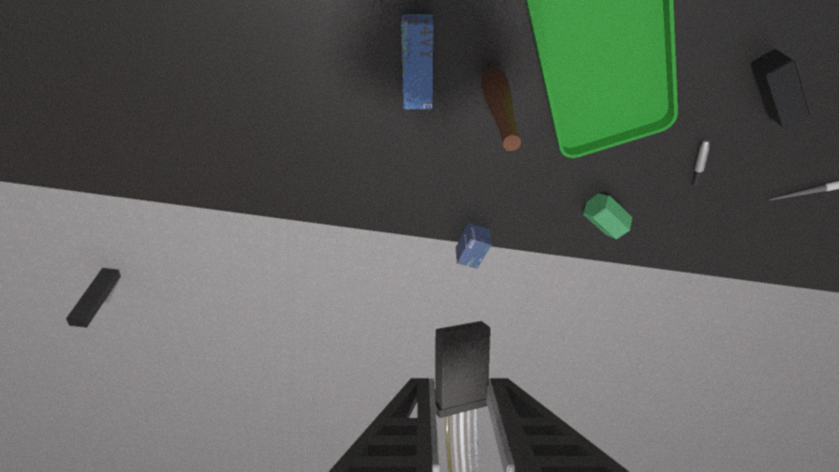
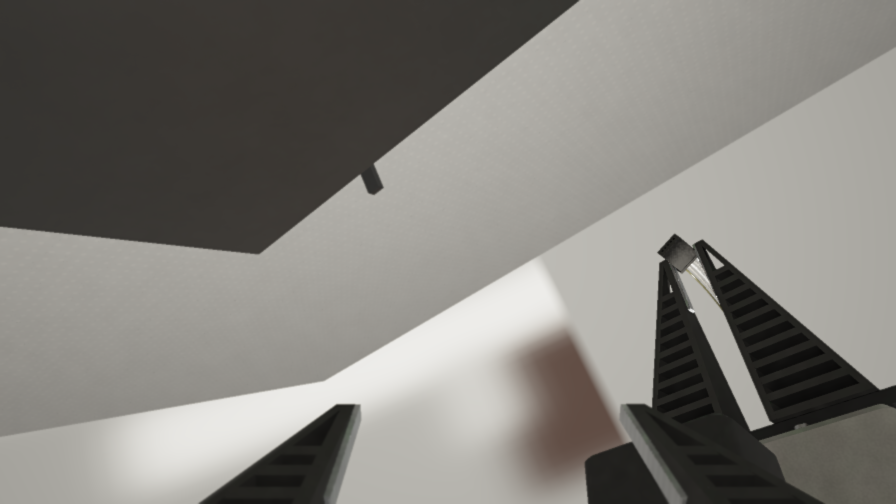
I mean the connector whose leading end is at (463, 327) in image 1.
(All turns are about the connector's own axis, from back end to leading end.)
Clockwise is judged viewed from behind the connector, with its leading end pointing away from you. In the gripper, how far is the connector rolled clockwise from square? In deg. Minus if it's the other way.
+23
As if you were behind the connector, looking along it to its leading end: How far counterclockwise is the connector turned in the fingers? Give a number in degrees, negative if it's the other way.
-23
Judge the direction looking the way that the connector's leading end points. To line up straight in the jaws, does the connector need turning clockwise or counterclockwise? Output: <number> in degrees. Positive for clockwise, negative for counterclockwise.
-23
